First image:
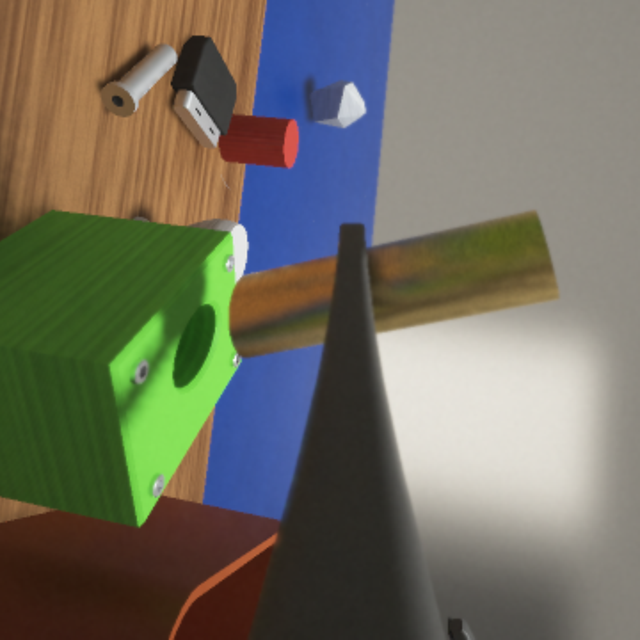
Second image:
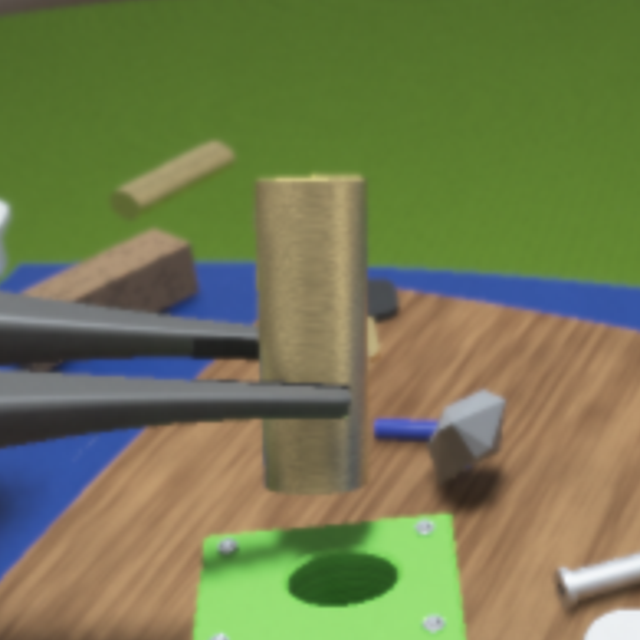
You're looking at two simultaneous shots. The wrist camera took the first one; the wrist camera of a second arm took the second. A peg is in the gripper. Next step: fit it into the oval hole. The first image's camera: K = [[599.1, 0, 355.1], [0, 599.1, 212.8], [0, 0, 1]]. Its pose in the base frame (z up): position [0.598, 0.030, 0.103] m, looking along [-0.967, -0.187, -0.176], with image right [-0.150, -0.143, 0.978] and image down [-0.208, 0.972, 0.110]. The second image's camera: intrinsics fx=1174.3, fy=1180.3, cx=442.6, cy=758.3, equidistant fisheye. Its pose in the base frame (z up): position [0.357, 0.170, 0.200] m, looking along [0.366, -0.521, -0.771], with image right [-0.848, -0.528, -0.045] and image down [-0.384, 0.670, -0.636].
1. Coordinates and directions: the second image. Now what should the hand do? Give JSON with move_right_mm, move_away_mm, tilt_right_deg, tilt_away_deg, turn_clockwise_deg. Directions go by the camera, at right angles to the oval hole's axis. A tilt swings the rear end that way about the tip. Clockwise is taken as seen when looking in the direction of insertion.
{"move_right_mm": 2.4, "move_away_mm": -12.8, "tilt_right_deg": -6, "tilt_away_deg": -19, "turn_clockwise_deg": 4}
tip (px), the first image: (248, 314)
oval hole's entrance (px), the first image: (199, 345)
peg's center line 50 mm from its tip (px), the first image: (497, 263)
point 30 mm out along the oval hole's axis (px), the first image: (332, 366)
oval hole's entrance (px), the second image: (342, 575)
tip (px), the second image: (316, 483)
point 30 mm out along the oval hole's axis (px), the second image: (325, 449)
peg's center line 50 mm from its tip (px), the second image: (311, 226)
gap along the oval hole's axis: 13.4 mm
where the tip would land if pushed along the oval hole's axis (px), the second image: (324, 536)
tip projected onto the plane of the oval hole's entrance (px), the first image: (186, 305)

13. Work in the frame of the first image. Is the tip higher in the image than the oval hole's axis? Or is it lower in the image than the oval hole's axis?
higher
